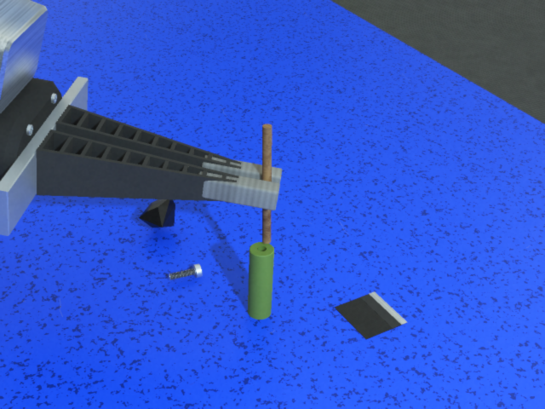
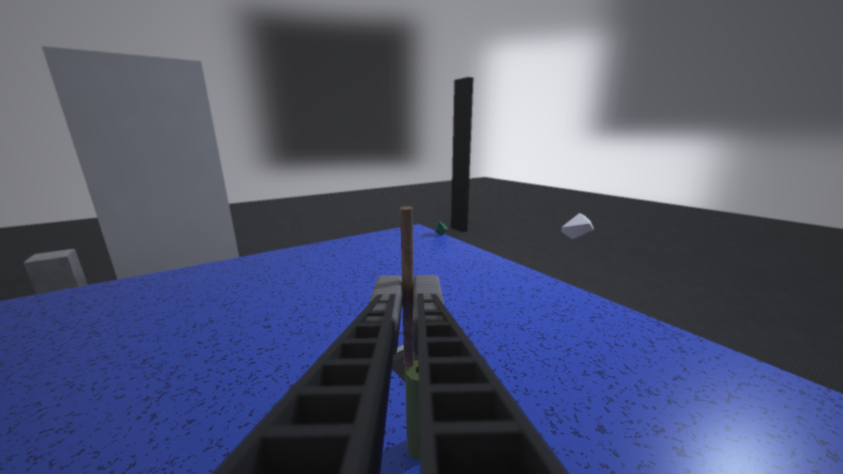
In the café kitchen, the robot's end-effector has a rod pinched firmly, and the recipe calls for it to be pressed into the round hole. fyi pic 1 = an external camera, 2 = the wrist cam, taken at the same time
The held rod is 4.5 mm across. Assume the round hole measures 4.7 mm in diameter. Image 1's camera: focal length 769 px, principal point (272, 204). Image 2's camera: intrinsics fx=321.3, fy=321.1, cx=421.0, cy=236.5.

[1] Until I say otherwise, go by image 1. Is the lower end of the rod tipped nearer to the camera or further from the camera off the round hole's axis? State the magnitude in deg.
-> 0°
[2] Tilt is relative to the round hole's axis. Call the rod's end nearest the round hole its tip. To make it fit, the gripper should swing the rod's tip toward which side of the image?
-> Left
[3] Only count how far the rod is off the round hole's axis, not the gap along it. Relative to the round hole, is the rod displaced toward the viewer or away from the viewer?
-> Away from the viewer
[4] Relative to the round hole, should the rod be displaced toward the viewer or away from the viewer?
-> Toward the viewer
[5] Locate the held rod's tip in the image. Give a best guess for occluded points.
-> (266, 241)
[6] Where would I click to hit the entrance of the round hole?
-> (261, 248)
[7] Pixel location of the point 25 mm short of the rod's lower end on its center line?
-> (266, 200)
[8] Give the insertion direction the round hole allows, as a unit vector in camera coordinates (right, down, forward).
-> [-0.04, 0.84, 0.54]
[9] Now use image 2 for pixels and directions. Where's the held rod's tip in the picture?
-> (409, 363)
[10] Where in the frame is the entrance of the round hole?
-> (420, 369)
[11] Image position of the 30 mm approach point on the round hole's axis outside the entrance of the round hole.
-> (420, 304)
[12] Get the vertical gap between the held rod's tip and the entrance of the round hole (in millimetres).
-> 2
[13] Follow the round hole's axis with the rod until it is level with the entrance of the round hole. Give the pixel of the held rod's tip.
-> (409, 366)
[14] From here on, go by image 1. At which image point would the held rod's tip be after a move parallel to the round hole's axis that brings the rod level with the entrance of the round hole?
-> (266, 243)
